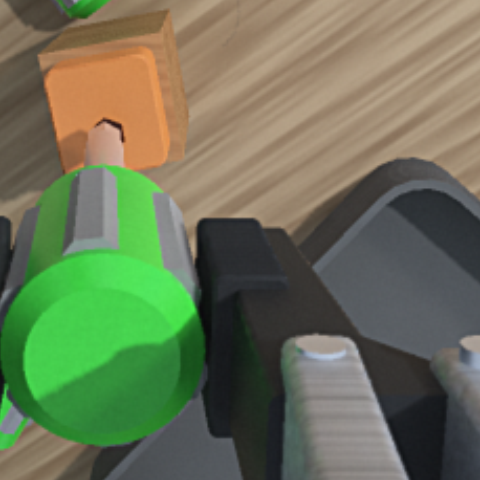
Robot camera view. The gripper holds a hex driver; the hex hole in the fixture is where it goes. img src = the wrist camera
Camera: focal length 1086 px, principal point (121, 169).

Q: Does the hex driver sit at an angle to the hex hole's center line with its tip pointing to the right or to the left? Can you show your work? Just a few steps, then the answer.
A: Tip at (104, 139)
50 mm back along its center line: (103, 197)
If it were straight, that would be at (75, 201)
The difference has a component of 28.1 px to the right
At about 5.6 px/mm, that's 28.1 / 5.6 = 5.0 mm
Its tail end leans asin(5.0 / 50) = 6° that way, so its tip points to the left
So: left
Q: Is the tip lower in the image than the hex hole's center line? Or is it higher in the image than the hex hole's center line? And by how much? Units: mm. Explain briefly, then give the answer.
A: Tip at (104, 139), hex hole at (107, 135)
Gap along the axis ≈ 8.6 mm
Pushed straight in, it lands at (108, 130)
Its miss has a component of 4.6 px toward the top of the picture
Scale that way ≈ 4.25 px/mm
Offset = 4.6 / 4.25 = 1.1 mm
So: 1.1 mm higher
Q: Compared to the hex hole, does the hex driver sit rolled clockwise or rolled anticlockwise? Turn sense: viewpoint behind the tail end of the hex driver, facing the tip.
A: clockwise
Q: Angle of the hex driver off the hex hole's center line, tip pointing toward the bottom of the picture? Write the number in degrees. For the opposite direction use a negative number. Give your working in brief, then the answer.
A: Tip at (104, 139)
50 mm back along its center line: (103, 197)
If it were straight, that would be at (75, 201)
The difference has a component of 4.4 px toward the top of the picture
At about 5.42 px/mm, that's 4.4 / 5.42 = 0.8 mm
Its tail end leans asin(0.8 / 50) = 1° that way, so its tip points toward the bottom of the picture
So: 1
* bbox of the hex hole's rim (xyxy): [90, 118, 124, 152]
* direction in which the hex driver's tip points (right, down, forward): [-0.01, -0.23, 0.97]
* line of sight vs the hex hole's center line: 14 deg
